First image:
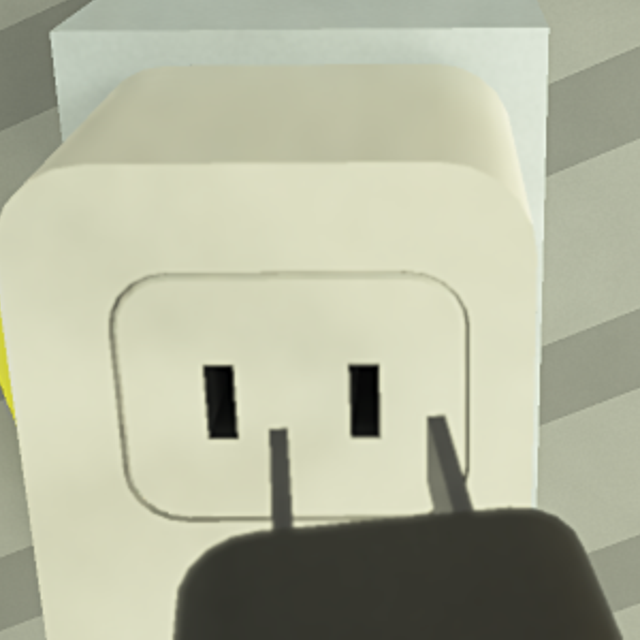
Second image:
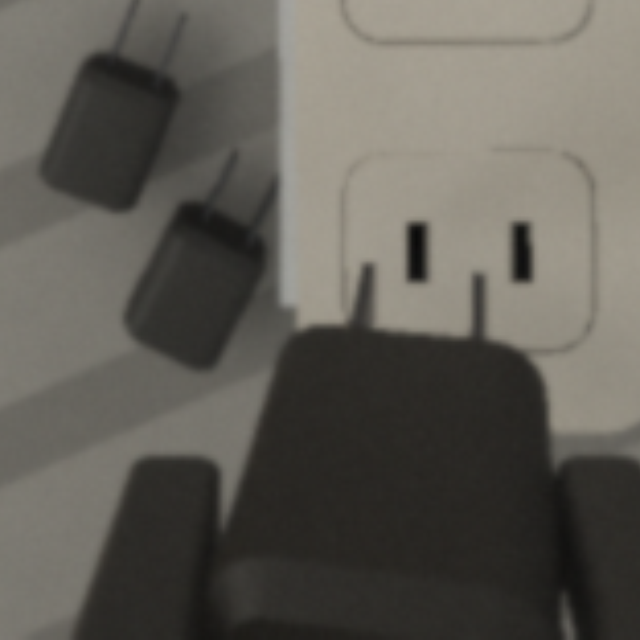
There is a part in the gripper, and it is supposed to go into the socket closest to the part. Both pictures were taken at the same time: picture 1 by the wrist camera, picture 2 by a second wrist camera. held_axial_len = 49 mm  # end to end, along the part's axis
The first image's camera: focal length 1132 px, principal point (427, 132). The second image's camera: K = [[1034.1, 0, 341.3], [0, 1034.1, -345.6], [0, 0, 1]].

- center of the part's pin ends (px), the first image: (358, 453)
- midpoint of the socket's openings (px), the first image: (292, 401)
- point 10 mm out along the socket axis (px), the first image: (278, 469)
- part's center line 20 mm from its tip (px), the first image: (386, 629)
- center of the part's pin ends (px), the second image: (424, 292)
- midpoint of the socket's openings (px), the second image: (469, 252)
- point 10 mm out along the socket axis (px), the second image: (480, 303)
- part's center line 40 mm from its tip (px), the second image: (388, 609)
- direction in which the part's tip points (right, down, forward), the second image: [0.15, 0.00, 0.99]
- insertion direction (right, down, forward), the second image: [0.00, 0.00, 1.00]
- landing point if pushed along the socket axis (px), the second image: (419, 253)
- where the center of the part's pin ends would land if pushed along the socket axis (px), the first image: (363, 401)
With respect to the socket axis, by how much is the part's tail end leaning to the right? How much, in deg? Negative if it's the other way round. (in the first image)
8
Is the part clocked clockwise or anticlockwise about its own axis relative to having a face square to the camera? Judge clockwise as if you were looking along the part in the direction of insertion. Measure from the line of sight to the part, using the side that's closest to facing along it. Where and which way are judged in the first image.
clockwise
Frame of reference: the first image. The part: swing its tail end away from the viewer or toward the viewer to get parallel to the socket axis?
away
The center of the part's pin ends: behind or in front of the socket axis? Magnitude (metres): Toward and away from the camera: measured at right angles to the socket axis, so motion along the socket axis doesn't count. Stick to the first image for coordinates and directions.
in front, 0.0011 m
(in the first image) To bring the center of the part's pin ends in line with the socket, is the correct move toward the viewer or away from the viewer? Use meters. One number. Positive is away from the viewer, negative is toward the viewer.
0.0011
